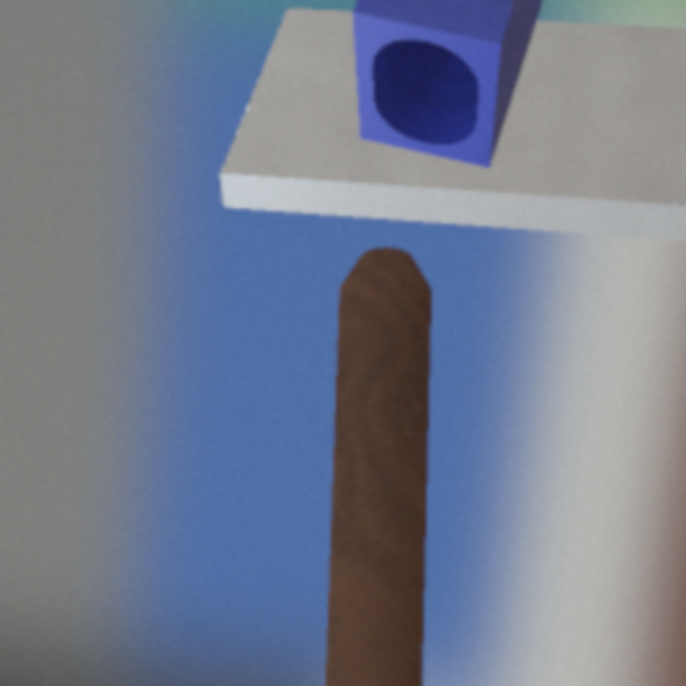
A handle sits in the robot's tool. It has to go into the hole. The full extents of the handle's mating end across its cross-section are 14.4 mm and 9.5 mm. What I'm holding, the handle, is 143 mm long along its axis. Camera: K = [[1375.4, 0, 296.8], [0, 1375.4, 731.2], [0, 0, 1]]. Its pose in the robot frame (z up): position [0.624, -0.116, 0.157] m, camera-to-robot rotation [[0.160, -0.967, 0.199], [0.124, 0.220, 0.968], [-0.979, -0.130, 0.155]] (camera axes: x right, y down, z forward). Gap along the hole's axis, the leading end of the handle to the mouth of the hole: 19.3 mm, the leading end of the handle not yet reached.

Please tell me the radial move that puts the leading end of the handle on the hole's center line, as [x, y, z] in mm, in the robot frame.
[0.2, -2.0, 1.4]
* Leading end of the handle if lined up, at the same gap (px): [372, 254]
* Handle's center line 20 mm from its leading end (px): [380, 450]

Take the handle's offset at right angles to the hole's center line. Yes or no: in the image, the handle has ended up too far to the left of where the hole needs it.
No

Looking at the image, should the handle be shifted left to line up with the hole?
Yes
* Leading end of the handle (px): [386, 267]

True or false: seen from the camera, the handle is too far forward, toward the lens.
False

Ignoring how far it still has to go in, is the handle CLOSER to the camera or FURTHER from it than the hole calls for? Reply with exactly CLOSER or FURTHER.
FURTHER
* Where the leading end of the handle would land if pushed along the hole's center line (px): [438, 109]

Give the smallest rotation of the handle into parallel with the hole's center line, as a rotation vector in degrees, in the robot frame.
[0, 15, 3]

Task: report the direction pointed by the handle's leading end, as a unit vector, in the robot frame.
[0.99, -0.06, 0.12]
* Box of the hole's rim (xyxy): [372, 39, 478, 144]
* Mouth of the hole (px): [425, 94]

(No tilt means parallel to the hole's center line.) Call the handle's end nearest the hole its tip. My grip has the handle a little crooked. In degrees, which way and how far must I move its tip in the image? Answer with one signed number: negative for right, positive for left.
-15°

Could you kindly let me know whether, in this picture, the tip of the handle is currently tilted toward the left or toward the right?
The tip is tilted toward the left.
